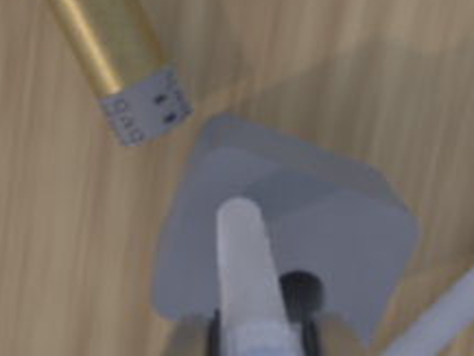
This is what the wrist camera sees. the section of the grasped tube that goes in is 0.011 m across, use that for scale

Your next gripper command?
Move the grasped tube 0.0098 m to the right and 0.0245 m further from the camera. Then push it straight in.

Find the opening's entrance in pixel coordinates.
x=297, y=297

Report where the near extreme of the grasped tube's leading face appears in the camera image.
x=234, y=199

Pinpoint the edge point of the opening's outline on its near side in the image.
x=292, y=270

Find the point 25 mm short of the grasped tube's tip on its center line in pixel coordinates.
x=244, y=255

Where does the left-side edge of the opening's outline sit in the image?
x=269, y=303

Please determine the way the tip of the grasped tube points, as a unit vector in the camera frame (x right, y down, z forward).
[-0.07, -0.26, 0.96]

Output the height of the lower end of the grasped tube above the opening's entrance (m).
0.0045

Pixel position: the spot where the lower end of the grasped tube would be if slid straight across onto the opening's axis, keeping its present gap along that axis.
x=299, y=304

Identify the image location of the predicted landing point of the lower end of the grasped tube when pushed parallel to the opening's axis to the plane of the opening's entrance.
x=238, y=213

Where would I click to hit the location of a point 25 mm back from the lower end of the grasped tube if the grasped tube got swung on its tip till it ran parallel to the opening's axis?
x=244, y=257
